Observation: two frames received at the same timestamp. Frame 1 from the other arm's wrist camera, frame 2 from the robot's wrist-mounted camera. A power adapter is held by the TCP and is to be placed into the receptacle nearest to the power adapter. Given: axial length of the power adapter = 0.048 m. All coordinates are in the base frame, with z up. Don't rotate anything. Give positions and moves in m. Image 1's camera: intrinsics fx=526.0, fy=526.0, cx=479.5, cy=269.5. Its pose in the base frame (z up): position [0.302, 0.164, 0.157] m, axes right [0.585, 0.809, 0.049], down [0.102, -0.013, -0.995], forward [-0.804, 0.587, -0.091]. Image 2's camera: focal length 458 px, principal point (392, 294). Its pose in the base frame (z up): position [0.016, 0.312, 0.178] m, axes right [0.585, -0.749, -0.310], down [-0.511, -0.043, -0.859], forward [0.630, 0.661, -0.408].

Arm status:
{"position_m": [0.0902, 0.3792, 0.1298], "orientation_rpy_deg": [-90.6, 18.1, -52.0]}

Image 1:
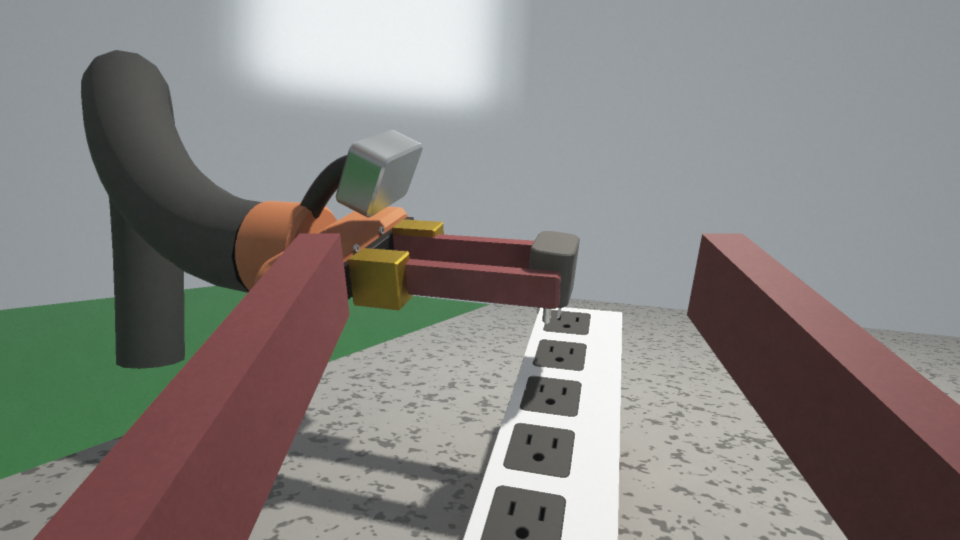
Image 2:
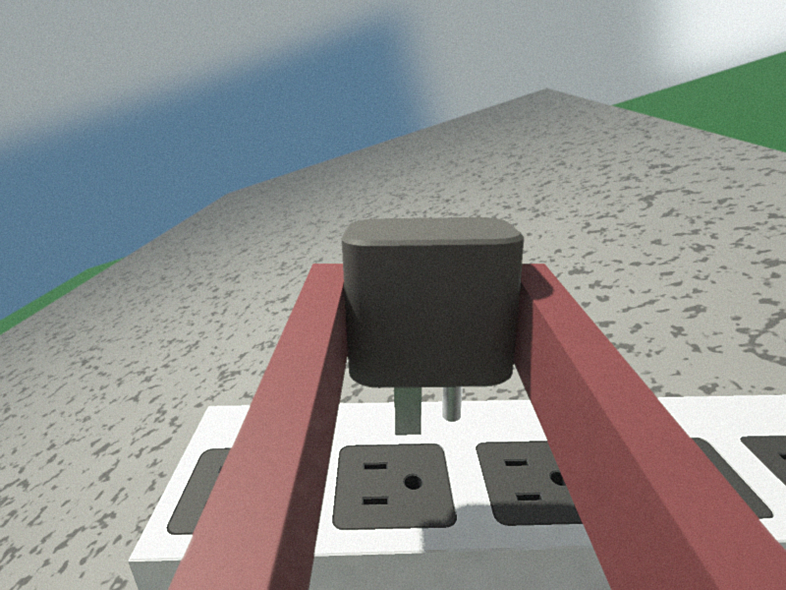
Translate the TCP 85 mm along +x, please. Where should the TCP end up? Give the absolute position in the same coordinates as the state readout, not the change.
[0.1752, 0.3792, 0.1298]

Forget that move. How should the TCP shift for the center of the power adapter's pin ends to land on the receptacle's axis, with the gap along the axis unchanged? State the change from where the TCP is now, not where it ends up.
[0.0008, 0.0111, 0.0026]
